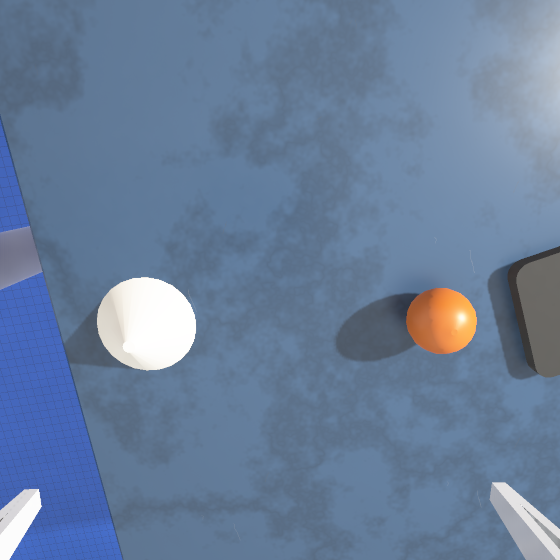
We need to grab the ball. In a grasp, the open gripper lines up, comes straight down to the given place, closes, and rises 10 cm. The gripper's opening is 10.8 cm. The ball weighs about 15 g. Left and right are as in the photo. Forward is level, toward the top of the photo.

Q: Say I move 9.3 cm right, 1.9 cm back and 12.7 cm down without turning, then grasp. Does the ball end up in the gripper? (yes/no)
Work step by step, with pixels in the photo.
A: Open fingertips: (340, 352) and (537, 351)
Their height above the table: 2.3 cm
Way in: clear.
The fingers overlap it by 0.6 cm from their tips.
They only catch its edge, so the first finger pushes it aside.
Answer: no
